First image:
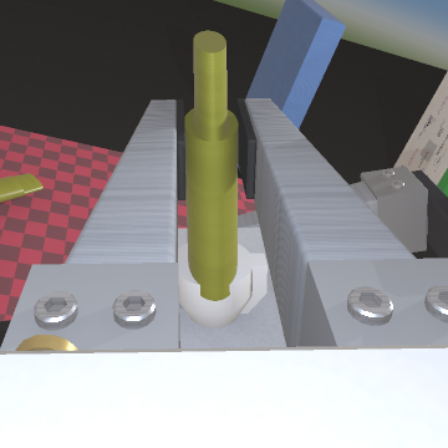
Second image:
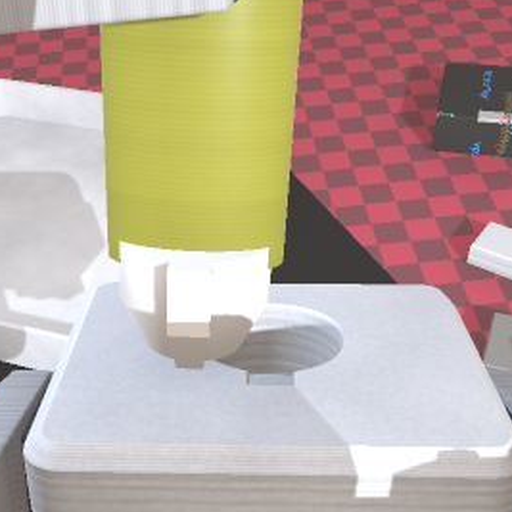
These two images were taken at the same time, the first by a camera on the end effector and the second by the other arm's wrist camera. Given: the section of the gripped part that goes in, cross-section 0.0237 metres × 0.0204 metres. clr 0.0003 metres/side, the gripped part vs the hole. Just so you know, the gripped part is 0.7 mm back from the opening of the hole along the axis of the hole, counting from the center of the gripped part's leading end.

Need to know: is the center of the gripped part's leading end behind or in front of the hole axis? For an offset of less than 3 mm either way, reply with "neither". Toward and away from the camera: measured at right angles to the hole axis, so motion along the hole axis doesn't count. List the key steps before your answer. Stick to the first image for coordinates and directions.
The first image: tip at (213, 309), hole at (201, 284)
The second image: tip at (193, 338), hole at (270, 335)
Let g be the gap along the axis, d the offset away from the first image's camera, and s the offset to the right in the first image
s ≈ 3.3 mm
In the first image it looks -6.3 mm out along the axis: 0.77 g + 0.64 d - 0.01 s = -6.3
In the second image it looks -10.7 mm across the axis (right is positive): 1.0 d - 0.02 s = -10.7
Solving: g = 0.7 mm, d = -10.6 mm
=> in front

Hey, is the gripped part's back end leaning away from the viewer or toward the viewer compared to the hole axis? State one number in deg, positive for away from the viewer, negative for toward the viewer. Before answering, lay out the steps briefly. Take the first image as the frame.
If it were straight, the gripped part would be seen about 48° from end-on
It's seen about 50° from end-on
Its back end leans 50 - 48 = 2° away from the viewer, so its tip points toward the viewer
=> 2
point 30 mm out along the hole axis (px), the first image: (200, 191)
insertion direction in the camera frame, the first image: [0.02, 0.93, 0.37]
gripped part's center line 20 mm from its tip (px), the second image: (196, 199)
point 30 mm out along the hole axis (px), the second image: (276, 120)
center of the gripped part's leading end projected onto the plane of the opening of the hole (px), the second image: (193, 343)
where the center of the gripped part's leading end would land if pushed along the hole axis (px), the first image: (213, 311)

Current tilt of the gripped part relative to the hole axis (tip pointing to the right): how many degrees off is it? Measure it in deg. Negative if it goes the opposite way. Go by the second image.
-2

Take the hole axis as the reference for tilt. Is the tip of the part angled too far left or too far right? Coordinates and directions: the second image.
Too far left

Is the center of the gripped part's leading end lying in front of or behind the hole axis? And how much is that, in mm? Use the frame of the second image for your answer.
2.5 mm in front
